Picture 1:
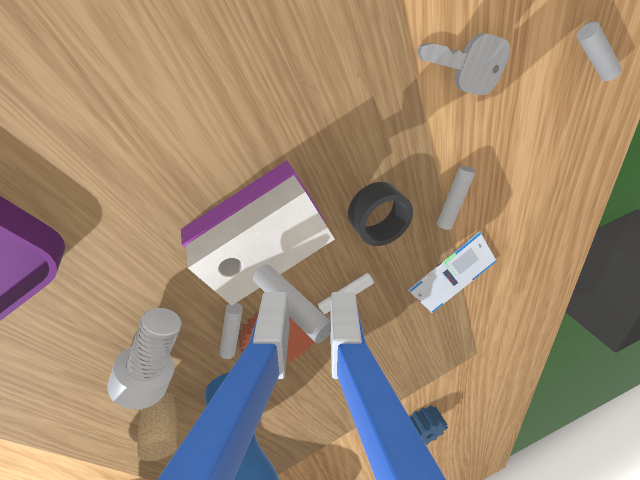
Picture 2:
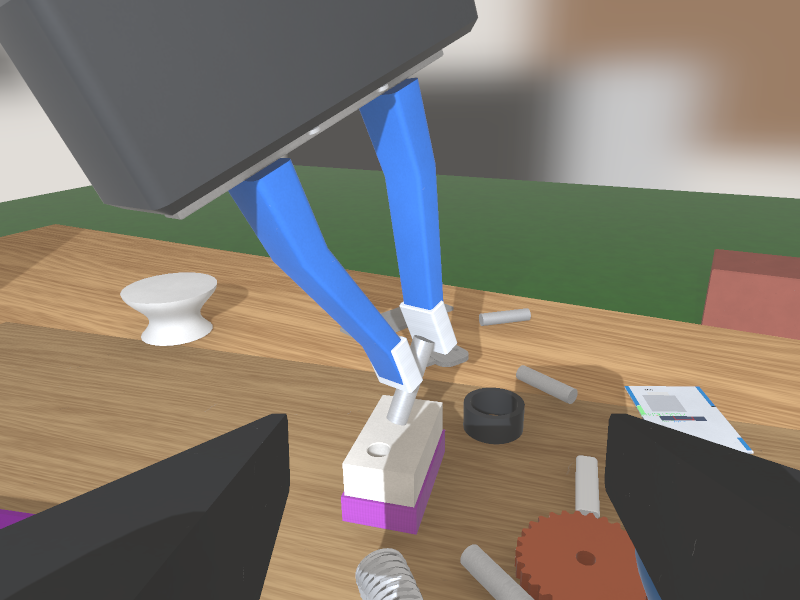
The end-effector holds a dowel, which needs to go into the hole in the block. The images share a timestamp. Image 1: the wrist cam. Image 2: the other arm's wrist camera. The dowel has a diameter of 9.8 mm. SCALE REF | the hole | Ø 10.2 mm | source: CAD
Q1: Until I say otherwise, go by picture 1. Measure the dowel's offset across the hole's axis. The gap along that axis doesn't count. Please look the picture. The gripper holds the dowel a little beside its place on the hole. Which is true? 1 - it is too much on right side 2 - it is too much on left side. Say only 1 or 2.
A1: 1
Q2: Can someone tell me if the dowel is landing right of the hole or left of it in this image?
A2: It's landing right of it.
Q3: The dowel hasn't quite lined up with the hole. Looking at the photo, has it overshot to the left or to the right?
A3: It has overshot to the right.
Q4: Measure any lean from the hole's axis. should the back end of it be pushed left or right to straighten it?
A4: left
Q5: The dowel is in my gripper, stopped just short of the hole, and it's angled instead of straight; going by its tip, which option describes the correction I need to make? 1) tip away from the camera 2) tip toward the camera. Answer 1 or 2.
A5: 1
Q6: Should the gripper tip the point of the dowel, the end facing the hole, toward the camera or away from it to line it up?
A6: Away from it
